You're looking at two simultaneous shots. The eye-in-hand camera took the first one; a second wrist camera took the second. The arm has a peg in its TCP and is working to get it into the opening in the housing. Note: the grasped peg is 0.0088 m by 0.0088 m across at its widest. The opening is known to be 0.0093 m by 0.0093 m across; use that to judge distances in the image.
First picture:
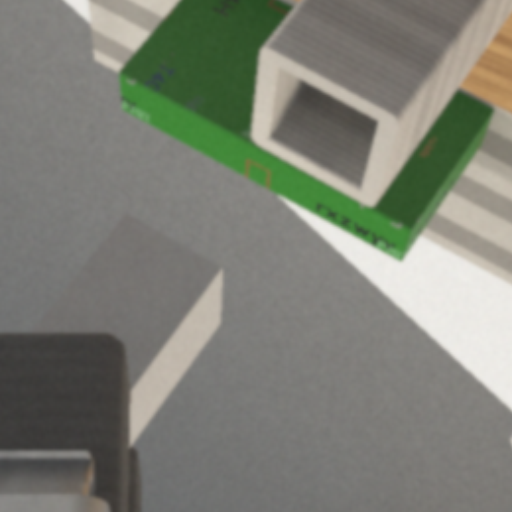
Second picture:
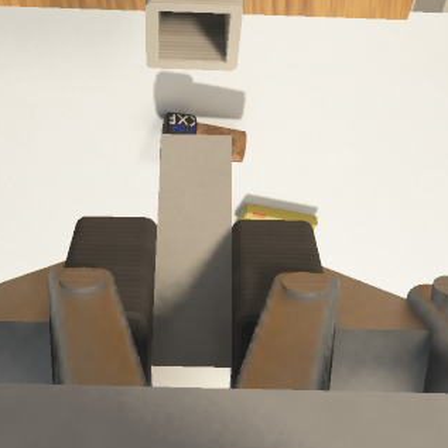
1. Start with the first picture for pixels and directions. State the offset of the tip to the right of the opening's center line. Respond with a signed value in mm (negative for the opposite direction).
-2.5
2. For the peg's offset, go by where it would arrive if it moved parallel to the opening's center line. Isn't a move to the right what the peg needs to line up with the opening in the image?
Yes
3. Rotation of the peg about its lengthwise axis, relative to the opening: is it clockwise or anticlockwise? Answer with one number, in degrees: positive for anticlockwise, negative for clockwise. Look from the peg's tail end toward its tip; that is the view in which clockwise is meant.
1
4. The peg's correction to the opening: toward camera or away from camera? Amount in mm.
Toward camera, 1.6 mm.
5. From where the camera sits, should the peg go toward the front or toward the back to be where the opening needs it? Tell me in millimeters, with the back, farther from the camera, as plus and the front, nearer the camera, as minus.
-1.6 mm
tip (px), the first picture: [174, 270]
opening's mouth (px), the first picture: [320, 130]
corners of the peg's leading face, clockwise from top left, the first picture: [126, 213], [222, 267], [220, 323], [131, 272]
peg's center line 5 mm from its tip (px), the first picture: [139, 316]
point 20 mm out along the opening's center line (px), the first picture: [186, 308]
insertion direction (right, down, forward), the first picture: [0.55, -0.77, 0.32]
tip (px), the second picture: [195, 155]
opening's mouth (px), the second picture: [192, 38]
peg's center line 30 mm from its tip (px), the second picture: [191, 369]
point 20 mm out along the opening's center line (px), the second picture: [189, 159]
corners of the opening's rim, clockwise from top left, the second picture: [158, 12], [229, 14], [225, 62], [158, 60]
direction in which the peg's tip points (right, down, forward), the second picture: [0.03, -0.88, 0.48]
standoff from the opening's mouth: 17.3 mm
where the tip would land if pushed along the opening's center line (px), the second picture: [198, 53]
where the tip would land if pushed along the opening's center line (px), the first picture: [289, 120]
